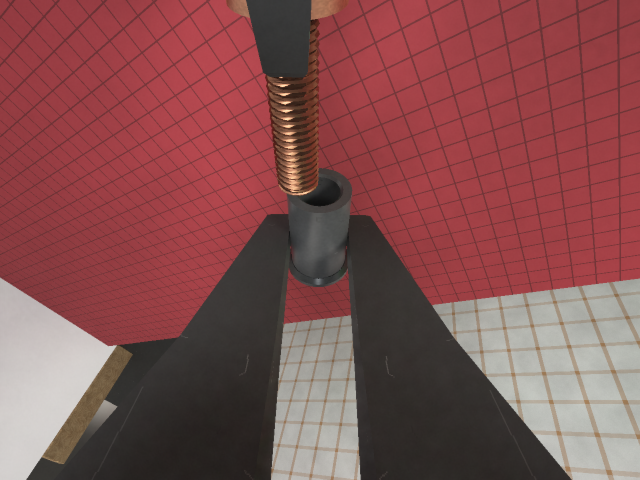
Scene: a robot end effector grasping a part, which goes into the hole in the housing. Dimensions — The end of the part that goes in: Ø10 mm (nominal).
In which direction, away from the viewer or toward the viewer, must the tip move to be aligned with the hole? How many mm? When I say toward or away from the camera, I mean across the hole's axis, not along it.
away, 0.1 mm

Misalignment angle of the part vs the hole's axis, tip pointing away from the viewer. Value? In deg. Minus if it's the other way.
0.2

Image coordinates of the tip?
(298, 182)

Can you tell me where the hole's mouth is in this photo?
(319, 189)

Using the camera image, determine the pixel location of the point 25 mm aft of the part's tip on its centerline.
(292, 79)

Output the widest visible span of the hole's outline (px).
43 px

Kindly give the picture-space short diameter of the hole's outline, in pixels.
29 px

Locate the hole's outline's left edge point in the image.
(297, 189)

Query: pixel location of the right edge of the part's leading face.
(318, 182)

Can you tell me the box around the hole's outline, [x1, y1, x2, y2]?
[298, 175, 340, 204]

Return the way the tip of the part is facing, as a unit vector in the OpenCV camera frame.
[-0.01, 0.63, 0.78]

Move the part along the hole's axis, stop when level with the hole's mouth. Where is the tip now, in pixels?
(298, 189)

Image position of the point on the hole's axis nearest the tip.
(319, 182)
